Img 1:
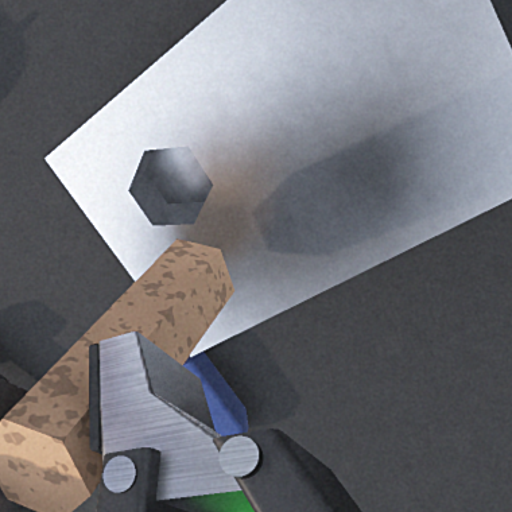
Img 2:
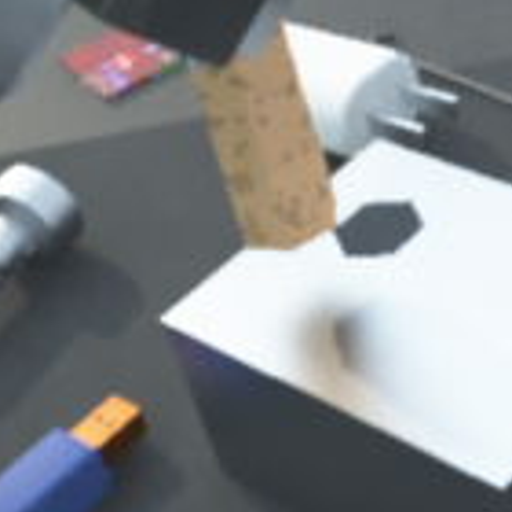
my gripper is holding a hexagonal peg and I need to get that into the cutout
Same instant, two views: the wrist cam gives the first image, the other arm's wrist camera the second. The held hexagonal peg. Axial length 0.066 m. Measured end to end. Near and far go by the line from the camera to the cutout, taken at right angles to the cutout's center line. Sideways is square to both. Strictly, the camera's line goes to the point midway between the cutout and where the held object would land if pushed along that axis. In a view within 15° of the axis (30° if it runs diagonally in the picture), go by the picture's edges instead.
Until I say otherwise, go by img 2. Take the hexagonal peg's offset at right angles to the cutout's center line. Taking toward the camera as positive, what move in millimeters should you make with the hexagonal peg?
-8.1 mm
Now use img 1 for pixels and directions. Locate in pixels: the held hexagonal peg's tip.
(192, 279)
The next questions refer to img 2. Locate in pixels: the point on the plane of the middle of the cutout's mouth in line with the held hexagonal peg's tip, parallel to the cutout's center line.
(310, 279)
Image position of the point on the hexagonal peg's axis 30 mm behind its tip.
(247, 76)
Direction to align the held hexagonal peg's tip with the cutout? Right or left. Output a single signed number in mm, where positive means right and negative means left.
14.6
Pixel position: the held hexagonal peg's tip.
(292, 225)
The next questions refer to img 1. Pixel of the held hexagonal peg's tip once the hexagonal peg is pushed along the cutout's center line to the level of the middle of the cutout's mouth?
(204, 254)
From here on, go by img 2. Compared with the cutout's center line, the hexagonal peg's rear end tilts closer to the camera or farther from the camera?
Farther
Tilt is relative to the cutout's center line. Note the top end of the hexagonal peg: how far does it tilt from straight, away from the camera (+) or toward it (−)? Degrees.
8°
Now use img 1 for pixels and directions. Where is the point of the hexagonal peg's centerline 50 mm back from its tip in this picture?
(83, 410)
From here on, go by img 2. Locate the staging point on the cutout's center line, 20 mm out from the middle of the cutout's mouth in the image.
(354, 143)
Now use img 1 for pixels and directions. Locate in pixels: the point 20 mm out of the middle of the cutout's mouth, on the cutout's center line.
(144, 222)
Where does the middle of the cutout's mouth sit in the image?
(169, 187)
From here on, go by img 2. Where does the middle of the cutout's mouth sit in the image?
(378, 228)
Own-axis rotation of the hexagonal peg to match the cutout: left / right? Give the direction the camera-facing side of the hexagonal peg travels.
Right
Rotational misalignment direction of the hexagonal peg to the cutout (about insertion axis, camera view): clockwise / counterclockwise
clockwise
